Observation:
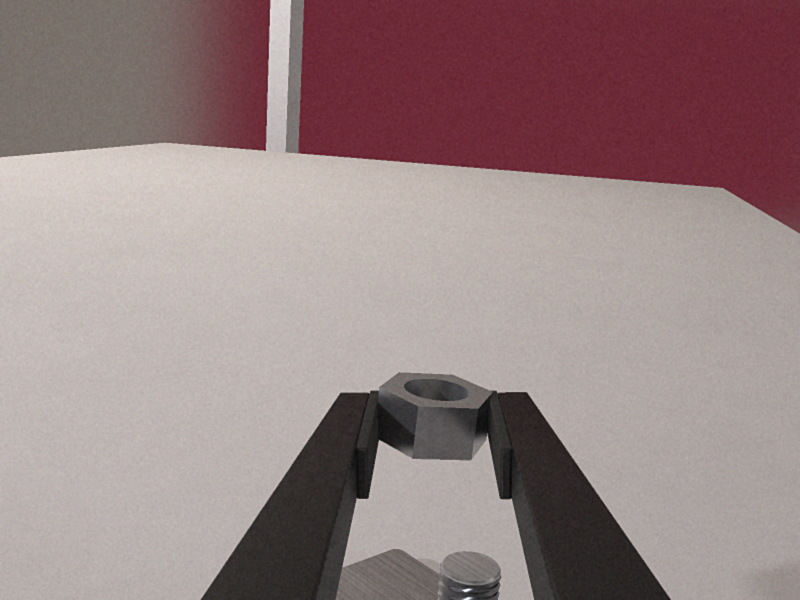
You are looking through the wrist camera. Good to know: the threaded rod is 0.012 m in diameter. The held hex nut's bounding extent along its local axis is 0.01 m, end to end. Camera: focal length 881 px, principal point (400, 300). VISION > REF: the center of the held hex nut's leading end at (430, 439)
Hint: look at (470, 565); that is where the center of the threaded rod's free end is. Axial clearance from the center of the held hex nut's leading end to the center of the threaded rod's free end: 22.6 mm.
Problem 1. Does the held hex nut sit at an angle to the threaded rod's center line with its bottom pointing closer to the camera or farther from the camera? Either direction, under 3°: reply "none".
none
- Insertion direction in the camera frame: [-0.06, 0.97, 0.23]
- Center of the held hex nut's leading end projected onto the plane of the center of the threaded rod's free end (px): (422, 547)

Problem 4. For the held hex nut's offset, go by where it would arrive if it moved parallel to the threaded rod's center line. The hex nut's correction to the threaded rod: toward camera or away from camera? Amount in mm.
Toward camera, 5.2 mm.

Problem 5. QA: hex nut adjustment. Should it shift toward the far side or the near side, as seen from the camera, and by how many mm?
Near side, 5.2 mm
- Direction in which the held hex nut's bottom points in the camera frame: [-0.11, 0.97, 0.22]

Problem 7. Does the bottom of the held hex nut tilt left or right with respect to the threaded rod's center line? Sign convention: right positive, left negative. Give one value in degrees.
-2

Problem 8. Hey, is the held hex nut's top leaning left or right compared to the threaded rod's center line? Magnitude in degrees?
2° right
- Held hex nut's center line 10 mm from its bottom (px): (436, 390)

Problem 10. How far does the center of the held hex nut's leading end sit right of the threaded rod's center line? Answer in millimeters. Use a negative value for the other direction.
-9.7

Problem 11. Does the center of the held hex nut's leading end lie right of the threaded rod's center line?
No
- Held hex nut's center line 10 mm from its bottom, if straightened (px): (434, 390)
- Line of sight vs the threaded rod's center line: 60°
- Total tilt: 2°
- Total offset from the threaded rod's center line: 11.0 mm
